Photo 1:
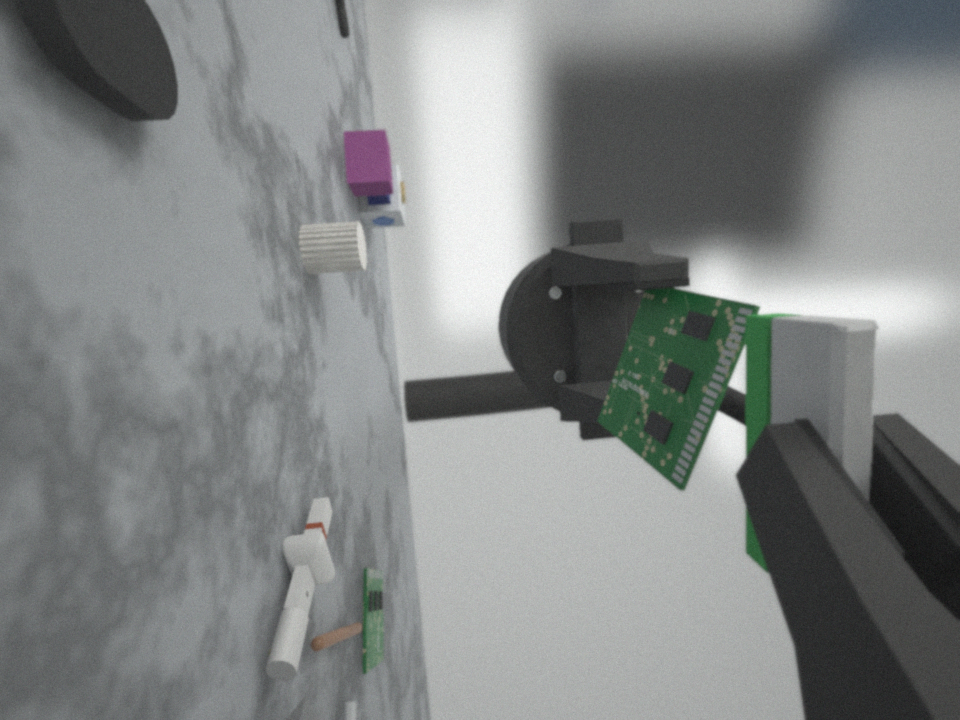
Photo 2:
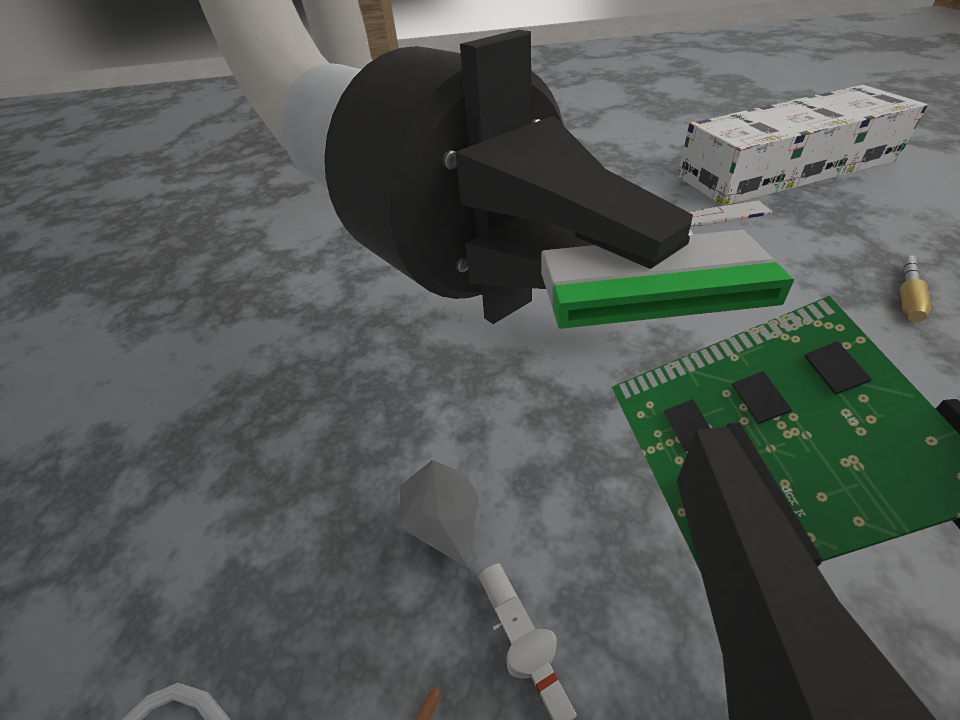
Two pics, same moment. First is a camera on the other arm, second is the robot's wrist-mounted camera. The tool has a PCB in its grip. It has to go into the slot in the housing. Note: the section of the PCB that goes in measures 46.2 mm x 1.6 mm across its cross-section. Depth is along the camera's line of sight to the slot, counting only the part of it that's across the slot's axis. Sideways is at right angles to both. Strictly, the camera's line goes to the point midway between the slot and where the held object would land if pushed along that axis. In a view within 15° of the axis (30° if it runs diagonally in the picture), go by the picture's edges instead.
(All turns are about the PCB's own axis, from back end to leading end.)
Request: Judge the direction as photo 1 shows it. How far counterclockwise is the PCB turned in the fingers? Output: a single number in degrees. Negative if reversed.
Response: -20

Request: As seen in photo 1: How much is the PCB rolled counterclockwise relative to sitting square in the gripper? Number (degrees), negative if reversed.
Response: -20

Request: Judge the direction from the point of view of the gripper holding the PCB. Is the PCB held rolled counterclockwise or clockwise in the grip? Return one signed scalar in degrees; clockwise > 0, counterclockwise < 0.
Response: -20

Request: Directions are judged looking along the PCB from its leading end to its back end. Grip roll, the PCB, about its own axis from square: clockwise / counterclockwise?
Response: clockwise
